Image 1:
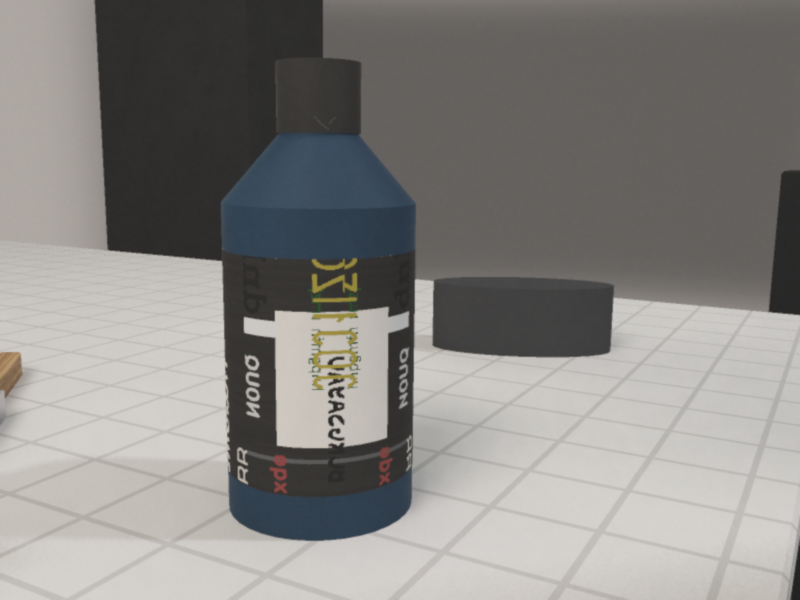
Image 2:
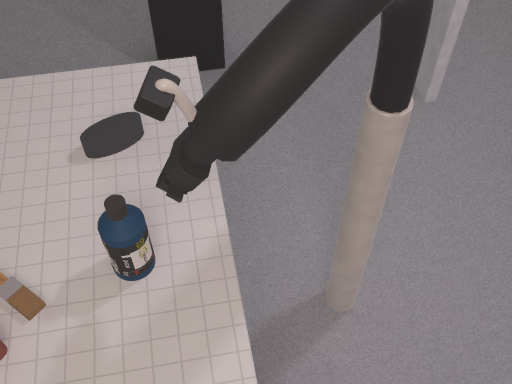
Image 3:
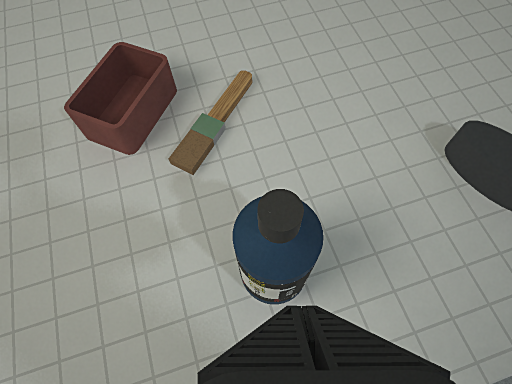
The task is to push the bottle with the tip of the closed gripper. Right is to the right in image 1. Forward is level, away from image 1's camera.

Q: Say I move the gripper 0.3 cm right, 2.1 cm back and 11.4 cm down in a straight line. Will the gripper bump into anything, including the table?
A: No.
